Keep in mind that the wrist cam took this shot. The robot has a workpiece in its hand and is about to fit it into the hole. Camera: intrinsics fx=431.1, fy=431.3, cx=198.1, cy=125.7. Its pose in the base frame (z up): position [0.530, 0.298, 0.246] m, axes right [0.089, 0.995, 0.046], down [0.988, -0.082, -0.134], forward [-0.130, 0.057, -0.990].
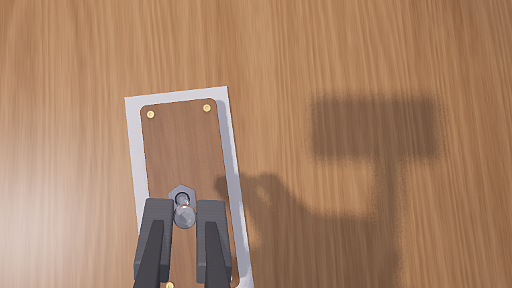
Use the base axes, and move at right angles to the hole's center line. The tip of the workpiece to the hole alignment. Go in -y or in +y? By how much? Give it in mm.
0.0 mm

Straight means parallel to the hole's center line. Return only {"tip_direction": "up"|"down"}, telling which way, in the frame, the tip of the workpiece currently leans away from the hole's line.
{"tip_direction": "up"}

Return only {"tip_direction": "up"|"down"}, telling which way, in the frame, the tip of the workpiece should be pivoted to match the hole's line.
{"tip_direction": "down"}

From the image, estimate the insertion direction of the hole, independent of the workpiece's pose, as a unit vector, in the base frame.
[0.00, 0.00, -1.00]

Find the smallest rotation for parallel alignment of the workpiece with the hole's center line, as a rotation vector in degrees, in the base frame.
[0, -10, 0]

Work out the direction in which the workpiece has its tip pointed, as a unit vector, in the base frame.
[-0.17, 0.00, -0.99]

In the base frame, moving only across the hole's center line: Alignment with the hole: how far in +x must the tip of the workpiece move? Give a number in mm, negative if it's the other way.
0.6

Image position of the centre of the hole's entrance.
(182, 199)

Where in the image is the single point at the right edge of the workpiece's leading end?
(189, 202)

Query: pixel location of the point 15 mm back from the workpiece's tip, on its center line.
(184, 211)

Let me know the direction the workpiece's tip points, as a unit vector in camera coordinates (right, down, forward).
[-0.06, -0.03, 1.00]

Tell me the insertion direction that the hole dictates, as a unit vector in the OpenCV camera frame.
[-0.05, 0.13, 0.99]

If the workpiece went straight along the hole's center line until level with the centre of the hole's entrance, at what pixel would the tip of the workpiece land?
(182, 198)
